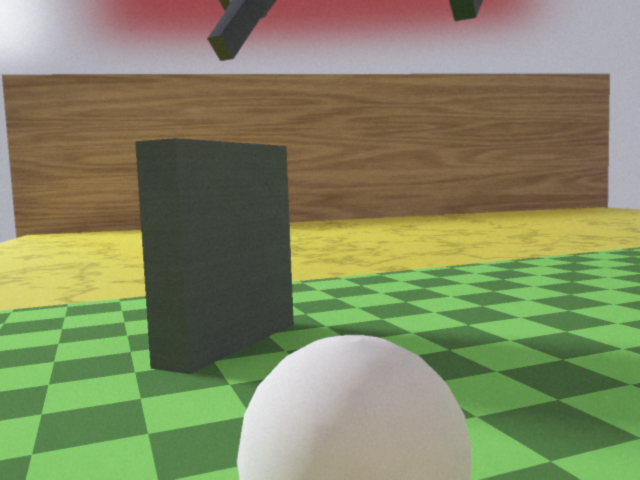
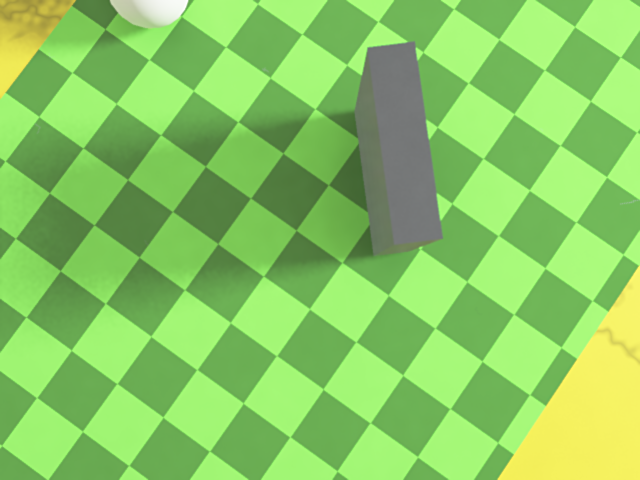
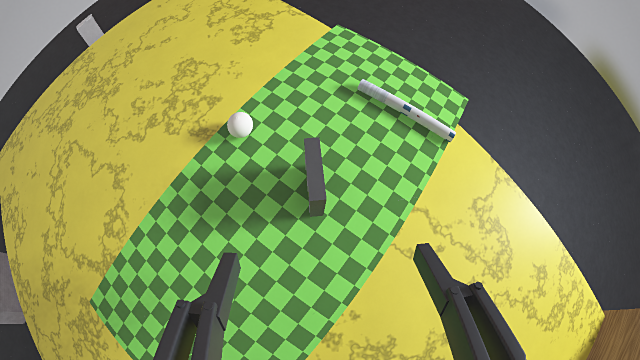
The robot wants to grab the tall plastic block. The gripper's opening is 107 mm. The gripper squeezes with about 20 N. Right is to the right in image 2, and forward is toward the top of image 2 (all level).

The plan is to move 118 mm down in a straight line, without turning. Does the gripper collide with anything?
Yes.
